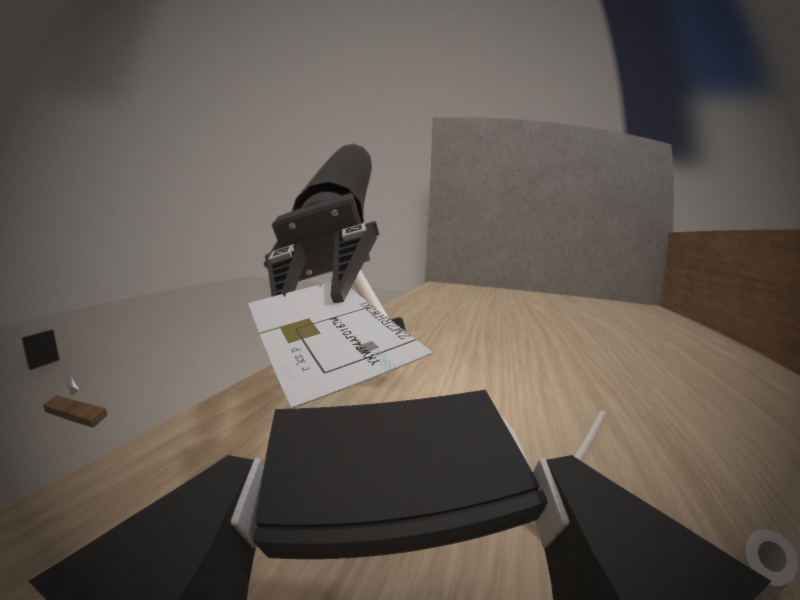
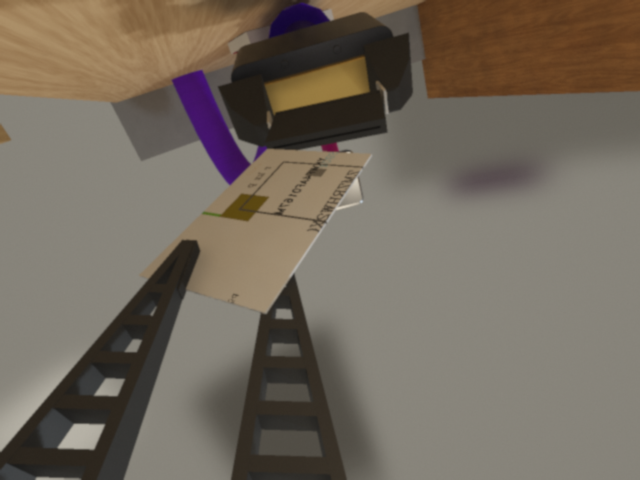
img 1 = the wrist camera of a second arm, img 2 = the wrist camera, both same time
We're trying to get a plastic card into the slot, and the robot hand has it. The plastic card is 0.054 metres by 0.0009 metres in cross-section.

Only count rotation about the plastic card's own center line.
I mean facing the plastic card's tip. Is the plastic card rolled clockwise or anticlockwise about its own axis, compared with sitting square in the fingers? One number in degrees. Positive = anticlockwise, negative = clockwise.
-14
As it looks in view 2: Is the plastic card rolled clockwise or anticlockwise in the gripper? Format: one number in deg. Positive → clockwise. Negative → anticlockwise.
-14
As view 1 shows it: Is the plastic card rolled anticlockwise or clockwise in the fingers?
Clockwise
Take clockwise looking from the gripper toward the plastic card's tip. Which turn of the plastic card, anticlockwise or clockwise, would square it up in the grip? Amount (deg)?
Clockwise, 14°
